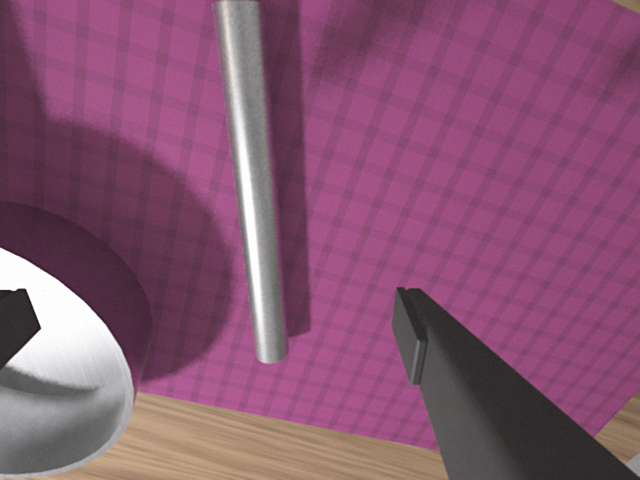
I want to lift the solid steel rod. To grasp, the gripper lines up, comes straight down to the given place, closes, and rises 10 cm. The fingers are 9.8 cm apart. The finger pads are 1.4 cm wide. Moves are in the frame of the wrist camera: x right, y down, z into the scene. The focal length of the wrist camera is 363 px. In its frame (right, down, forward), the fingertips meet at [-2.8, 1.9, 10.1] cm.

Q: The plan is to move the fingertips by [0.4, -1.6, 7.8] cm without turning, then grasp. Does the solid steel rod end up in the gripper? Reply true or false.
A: true
